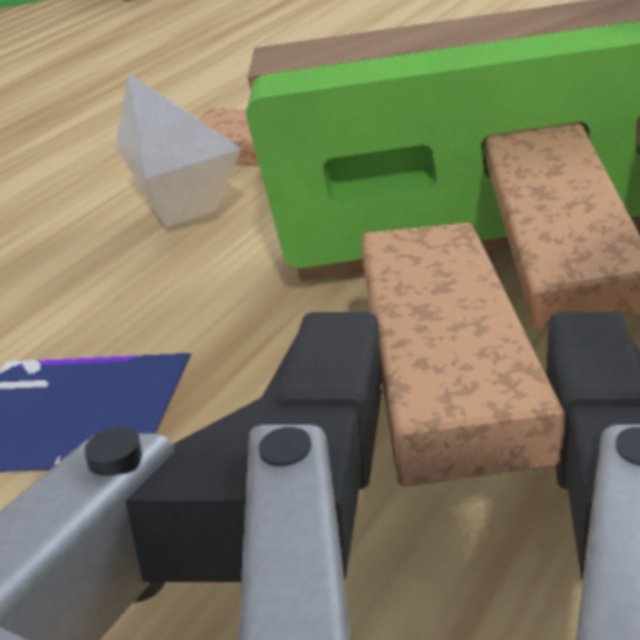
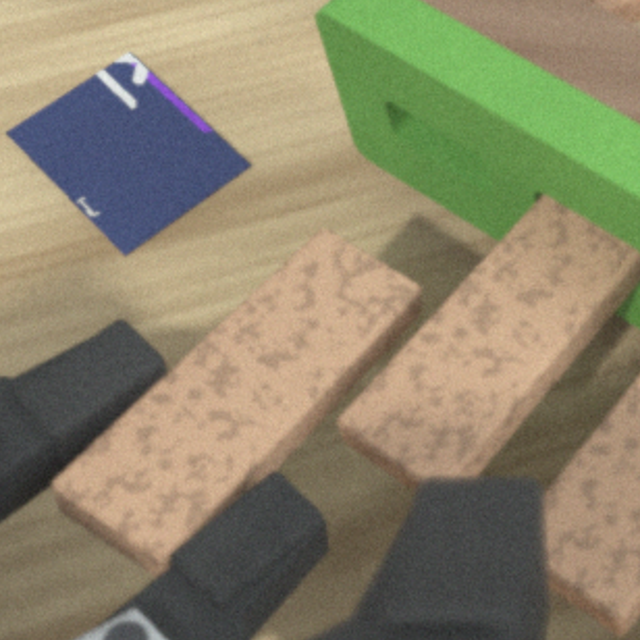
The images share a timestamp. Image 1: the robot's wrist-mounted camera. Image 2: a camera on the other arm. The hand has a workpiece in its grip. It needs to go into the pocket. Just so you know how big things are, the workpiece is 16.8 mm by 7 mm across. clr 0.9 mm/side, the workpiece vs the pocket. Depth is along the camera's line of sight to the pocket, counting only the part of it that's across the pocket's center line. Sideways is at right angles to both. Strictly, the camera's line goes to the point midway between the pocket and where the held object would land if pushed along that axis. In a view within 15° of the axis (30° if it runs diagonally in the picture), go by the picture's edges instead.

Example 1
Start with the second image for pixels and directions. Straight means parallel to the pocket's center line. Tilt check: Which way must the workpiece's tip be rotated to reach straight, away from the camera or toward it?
The tip must be rotated 11° toward the camera.
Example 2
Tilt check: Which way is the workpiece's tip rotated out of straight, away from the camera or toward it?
The tip is rotated 11° away from the camera.
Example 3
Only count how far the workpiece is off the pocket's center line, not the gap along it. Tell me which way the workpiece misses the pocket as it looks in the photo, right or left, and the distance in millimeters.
Right, 5.2 millimeters
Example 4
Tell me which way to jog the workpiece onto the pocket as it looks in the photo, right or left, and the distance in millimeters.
Left, 5.2 millimeters
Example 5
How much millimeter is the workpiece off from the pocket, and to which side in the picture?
5.2 mm to the right
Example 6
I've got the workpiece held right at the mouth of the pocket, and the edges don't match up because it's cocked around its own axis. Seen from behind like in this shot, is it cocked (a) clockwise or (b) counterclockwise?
a
